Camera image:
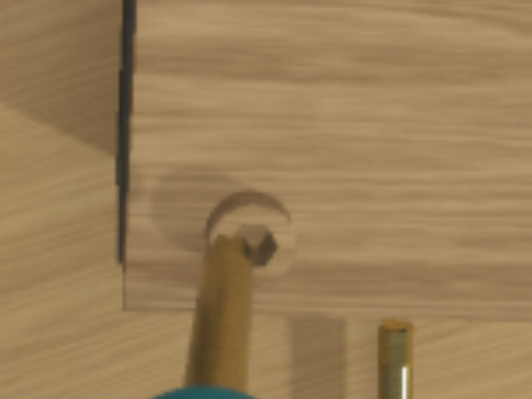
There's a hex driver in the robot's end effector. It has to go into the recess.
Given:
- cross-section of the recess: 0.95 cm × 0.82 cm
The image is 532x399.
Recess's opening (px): (252, 246)
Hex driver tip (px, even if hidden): (229, 255)
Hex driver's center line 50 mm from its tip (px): (217, 369)
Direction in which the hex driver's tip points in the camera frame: [0.00, -0.29, 0.96]
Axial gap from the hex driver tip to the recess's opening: 5 mm
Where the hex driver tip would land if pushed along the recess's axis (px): (227, 246)
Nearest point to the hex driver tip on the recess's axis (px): (254, 255)
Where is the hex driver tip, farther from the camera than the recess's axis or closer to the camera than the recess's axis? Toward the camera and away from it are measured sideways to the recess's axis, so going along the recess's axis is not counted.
Closer
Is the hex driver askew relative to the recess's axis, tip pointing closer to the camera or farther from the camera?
Farther
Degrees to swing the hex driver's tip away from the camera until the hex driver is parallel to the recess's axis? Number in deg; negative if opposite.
-3.9
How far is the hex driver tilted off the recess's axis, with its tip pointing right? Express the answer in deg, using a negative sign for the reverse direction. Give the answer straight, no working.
5.5
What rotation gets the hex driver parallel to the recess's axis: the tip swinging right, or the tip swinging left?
Left
